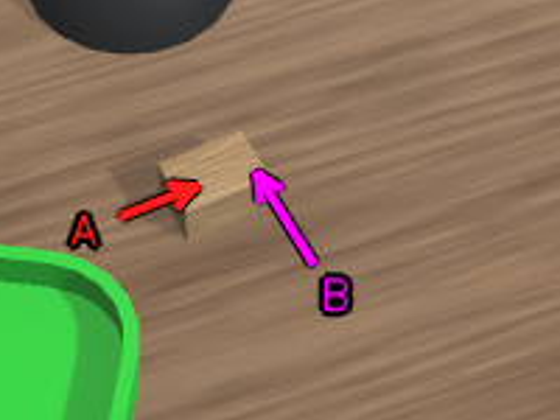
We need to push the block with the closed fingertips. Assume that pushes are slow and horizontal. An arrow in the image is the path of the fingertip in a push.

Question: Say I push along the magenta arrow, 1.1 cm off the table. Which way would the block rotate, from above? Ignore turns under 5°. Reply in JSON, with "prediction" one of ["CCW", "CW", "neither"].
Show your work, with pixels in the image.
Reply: The push goes from (312, 262) to (257, 174).
In the image, it goes mostly up.
The center of mass is at (214, 185). Projected to the push's height, it's at (214, 178).
The push's line passes right of the center of mass.
Pushing up, right of the center of mass, turns it counterclockwise.
Answer: {"prediction": "CCW"}
